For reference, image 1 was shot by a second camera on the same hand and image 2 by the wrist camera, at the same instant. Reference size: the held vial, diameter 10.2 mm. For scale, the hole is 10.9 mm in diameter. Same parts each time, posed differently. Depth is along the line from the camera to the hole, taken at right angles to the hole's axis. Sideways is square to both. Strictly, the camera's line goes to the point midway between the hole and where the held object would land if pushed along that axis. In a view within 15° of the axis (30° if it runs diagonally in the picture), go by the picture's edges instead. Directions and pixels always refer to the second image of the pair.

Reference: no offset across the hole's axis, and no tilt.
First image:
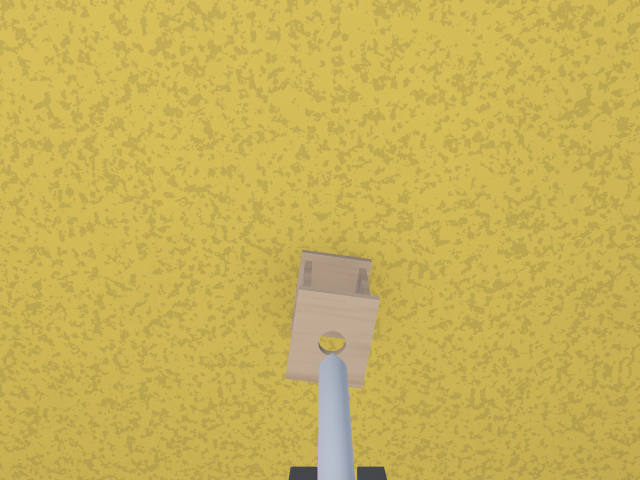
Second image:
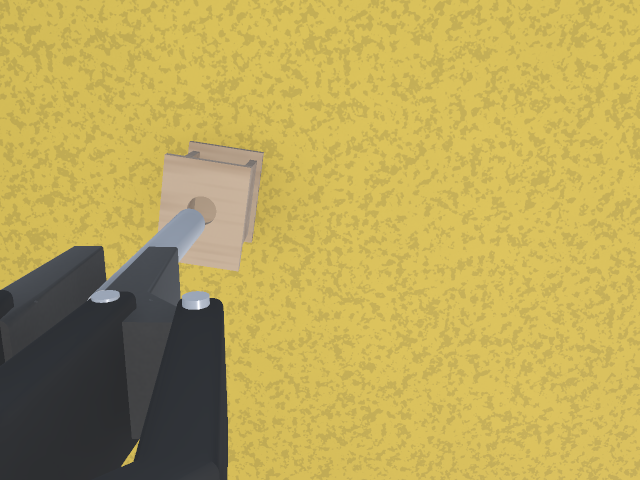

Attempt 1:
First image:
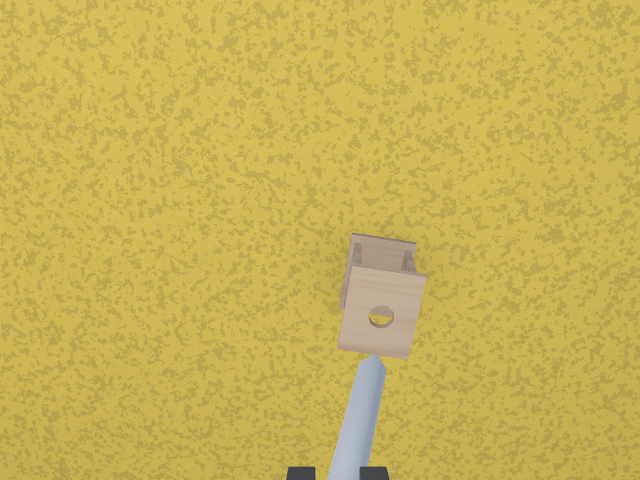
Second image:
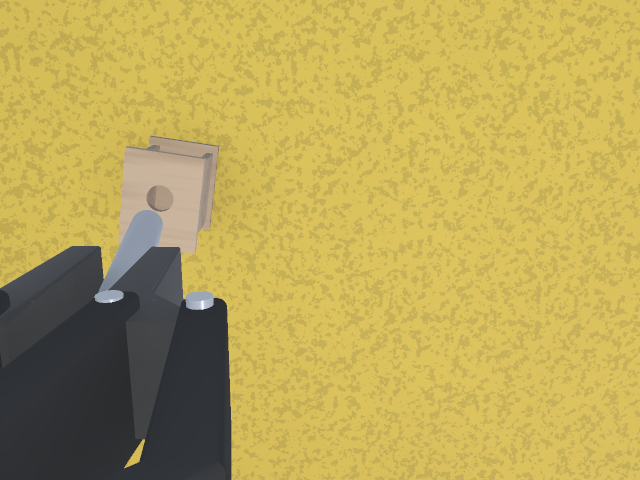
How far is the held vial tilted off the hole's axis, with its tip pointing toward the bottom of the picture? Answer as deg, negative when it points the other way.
0

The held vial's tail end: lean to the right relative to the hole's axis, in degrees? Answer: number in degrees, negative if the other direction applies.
9

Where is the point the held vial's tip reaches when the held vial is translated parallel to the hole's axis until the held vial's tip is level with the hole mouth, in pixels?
[170, 198]

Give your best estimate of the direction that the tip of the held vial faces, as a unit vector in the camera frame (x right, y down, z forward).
[-0.19, -0.25, 0.95]

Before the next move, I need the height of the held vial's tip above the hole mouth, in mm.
33

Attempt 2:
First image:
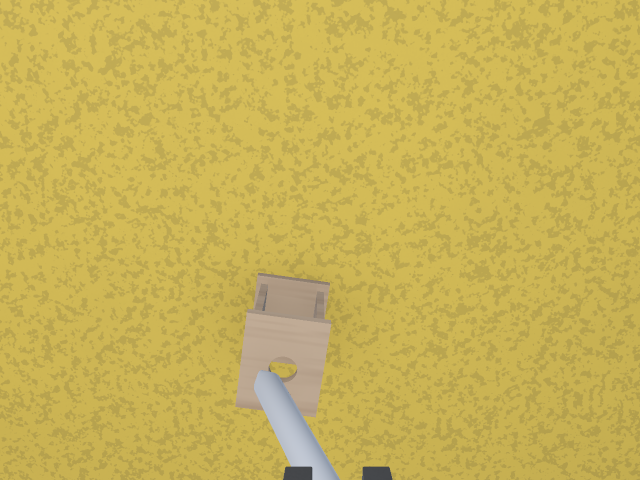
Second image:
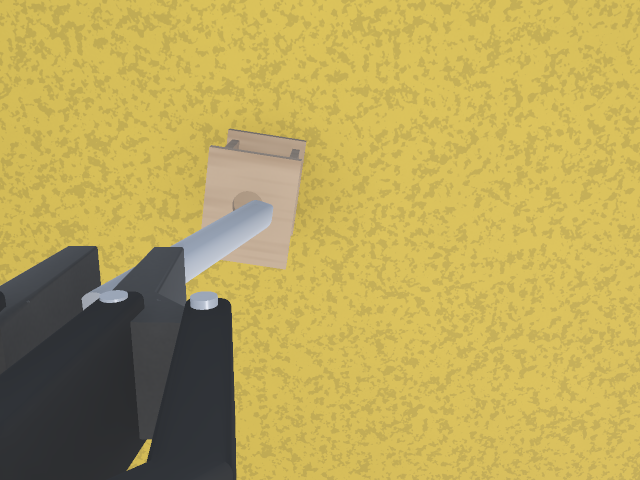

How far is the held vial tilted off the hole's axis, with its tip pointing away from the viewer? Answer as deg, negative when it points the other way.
-9

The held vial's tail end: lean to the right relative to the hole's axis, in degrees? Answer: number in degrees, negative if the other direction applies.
-18

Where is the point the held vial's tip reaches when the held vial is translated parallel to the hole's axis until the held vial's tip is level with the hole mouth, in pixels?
[270, 205]

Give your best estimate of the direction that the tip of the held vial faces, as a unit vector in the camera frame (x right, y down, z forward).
[0.35, -0.30, 0.89]

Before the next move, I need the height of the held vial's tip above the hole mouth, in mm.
2

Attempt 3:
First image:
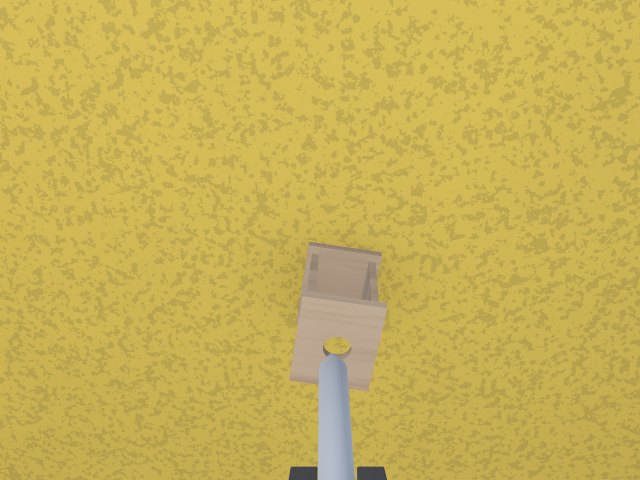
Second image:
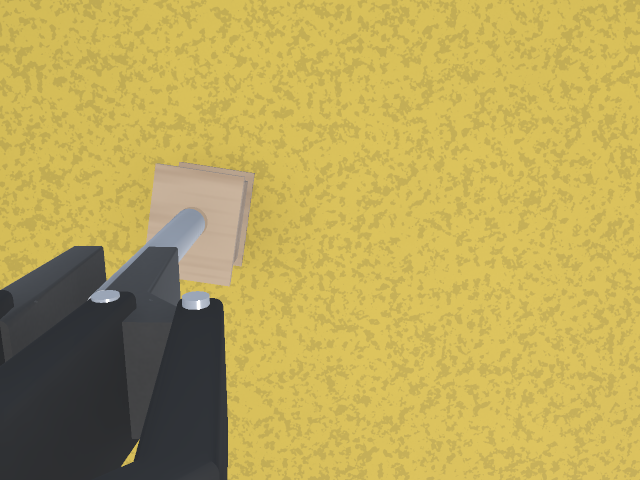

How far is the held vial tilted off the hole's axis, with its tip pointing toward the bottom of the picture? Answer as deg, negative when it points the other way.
-8

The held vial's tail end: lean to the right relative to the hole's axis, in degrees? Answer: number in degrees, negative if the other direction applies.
-2

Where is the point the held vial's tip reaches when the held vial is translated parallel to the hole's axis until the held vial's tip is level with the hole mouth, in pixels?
[196, 216]

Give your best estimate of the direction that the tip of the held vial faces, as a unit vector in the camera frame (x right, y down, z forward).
[0.02, -0.26, 0.97]

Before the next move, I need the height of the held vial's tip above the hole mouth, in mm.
2

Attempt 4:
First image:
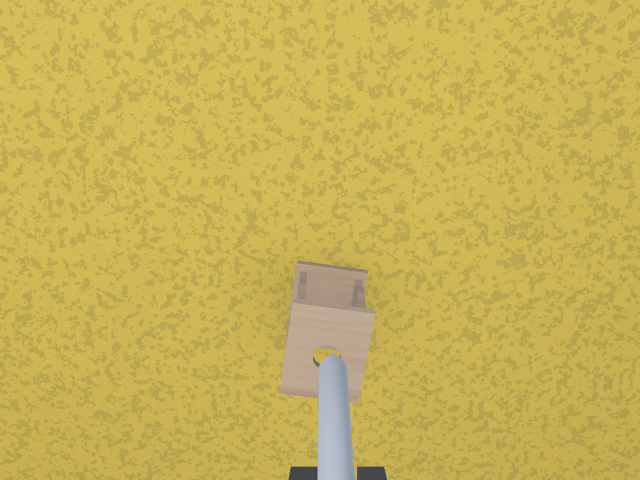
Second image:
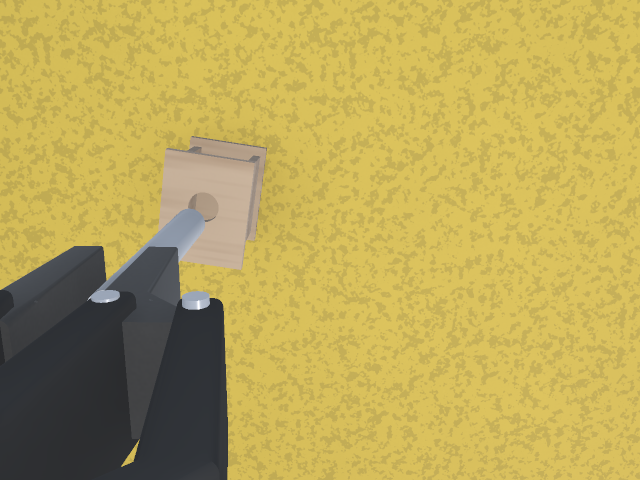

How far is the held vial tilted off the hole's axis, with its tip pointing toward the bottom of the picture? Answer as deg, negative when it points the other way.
0

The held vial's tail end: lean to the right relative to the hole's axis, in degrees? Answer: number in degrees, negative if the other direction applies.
0

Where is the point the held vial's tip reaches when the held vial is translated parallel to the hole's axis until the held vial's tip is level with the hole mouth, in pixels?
[197, 214]

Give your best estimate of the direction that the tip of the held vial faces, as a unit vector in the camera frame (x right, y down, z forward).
[0.02, -0.26, 0.97]

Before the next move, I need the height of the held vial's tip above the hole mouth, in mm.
3

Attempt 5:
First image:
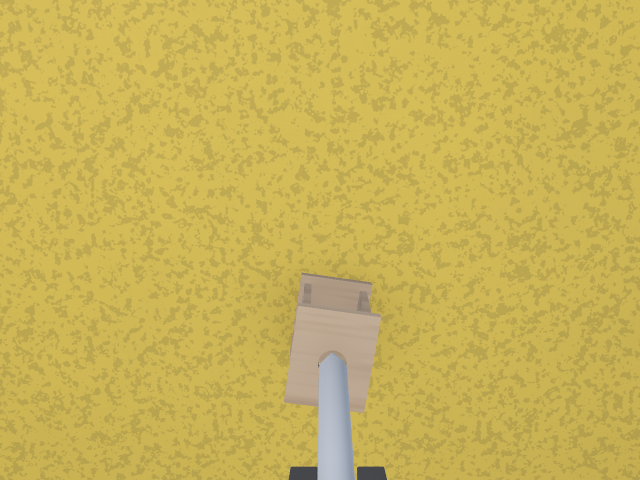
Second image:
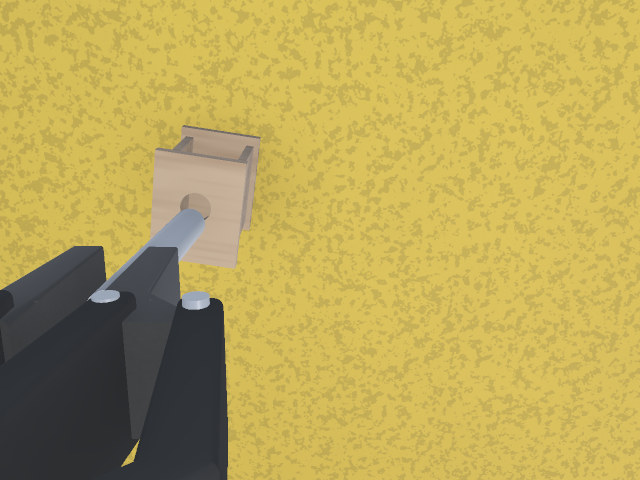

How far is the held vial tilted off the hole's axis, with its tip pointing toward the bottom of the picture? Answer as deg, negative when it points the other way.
6

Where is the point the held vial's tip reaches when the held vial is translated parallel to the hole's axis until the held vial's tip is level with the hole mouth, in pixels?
[196, 216]

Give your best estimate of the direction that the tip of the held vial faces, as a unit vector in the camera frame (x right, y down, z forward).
[0.02, -0.26, 0.97]

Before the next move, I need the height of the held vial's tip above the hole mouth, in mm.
0
